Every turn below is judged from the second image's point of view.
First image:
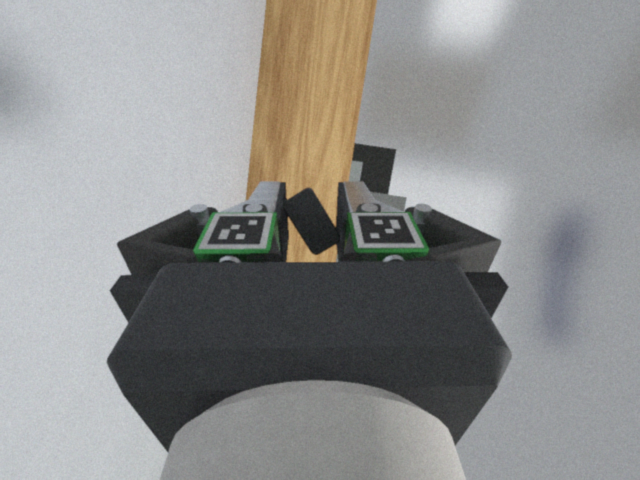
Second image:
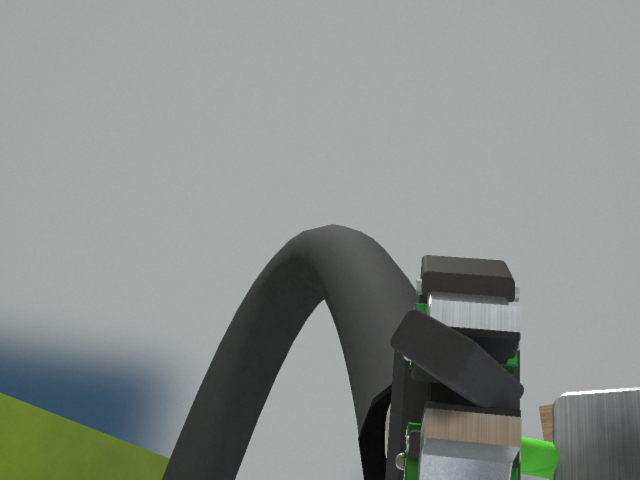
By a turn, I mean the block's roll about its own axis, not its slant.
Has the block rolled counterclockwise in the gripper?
No
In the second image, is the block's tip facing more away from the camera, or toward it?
Toward
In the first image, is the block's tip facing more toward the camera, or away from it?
Away
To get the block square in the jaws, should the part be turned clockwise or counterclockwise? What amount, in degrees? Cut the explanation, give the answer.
Counterclockwise, 32 degrees
